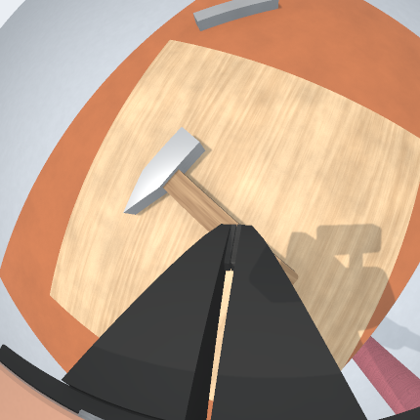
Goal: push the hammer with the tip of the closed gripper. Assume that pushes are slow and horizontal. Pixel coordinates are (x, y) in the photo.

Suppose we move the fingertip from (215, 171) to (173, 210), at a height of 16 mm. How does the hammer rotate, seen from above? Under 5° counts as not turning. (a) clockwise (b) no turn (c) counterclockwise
a
